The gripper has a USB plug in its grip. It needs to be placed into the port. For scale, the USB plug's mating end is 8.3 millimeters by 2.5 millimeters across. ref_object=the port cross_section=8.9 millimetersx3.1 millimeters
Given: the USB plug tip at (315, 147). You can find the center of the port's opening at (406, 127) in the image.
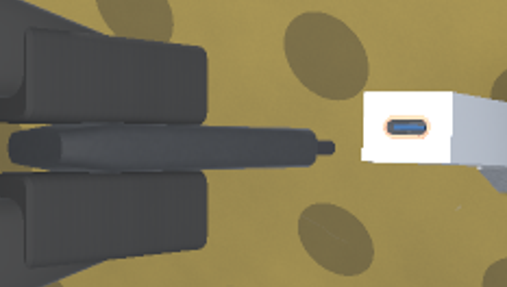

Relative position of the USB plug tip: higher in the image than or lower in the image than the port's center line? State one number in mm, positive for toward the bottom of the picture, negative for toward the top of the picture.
5

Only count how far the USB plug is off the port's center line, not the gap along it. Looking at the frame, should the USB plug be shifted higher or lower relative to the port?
Higher

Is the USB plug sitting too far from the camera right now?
No

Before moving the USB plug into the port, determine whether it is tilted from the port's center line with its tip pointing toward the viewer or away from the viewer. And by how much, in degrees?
toward, 4°

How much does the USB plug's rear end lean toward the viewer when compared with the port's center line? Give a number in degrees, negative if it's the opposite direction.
-4

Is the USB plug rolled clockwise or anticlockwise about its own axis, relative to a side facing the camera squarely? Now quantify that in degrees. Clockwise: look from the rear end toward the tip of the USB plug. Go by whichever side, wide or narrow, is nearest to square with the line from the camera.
0°

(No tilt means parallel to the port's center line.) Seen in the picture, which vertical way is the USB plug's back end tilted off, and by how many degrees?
Down, 3°

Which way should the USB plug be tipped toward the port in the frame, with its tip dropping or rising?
dropping
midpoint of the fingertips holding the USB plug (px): (164, 147)
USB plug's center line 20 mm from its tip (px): (217, 147)
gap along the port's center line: 31 mm
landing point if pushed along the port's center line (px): (420, 154)
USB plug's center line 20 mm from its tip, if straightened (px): (225, 142)
